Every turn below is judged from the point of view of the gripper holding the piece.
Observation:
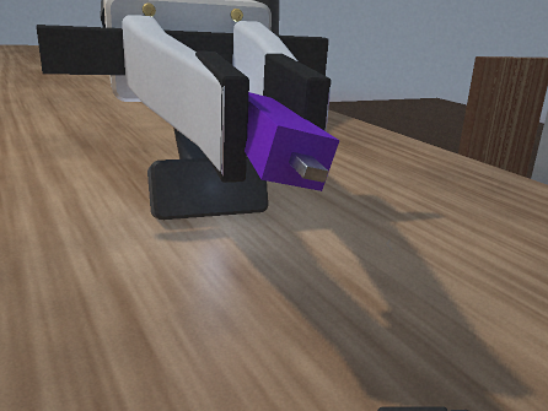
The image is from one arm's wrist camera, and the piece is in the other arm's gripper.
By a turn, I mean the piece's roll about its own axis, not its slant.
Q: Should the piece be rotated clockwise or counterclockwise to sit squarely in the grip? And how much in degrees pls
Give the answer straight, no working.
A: Clockwise, 13.9°
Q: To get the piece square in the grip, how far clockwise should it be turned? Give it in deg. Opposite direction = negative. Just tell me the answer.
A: 13.9
